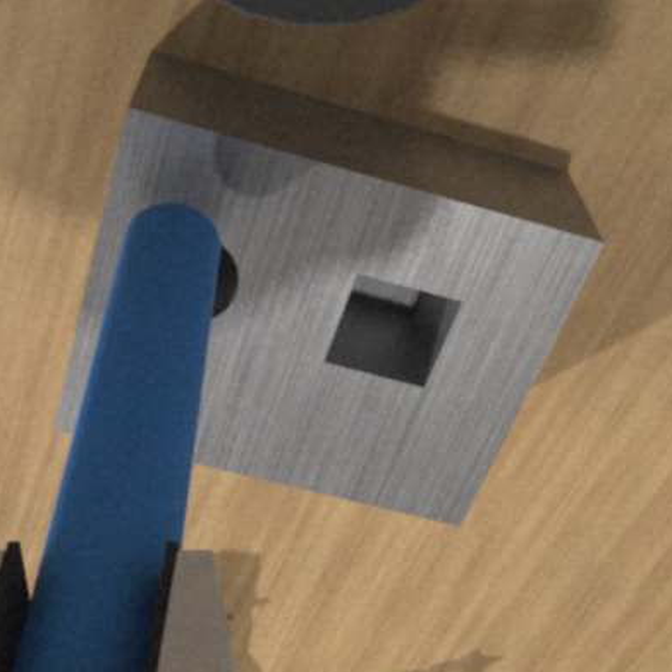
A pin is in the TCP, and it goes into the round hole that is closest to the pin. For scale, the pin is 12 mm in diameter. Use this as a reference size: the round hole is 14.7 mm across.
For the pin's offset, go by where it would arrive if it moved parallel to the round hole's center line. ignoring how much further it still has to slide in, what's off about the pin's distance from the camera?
it's too close
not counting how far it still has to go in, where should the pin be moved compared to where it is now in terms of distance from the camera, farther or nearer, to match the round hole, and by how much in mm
farther, 8.8 mm
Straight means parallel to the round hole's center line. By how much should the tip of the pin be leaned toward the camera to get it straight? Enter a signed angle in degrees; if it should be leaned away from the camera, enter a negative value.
-7°
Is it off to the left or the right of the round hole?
left
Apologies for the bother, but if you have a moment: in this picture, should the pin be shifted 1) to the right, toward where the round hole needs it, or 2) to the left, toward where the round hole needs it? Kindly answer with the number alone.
1
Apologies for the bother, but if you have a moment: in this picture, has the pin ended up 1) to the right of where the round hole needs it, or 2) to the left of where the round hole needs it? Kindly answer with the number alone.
2
